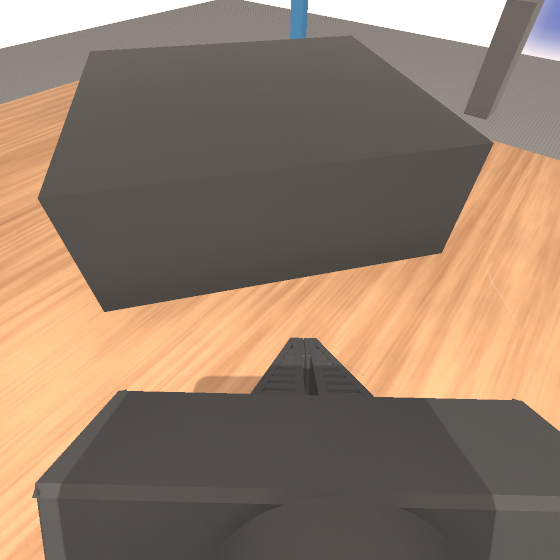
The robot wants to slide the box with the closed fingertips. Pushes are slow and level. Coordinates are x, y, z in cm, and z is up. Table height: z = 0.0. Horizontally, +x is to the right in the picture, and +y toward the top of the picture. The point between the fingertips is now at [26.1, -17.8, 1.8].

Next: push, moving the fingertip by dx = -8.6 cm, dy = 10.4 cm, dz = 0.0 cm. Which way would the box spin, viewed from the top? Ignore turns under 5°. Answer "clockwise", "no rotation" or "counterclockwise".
clockwise
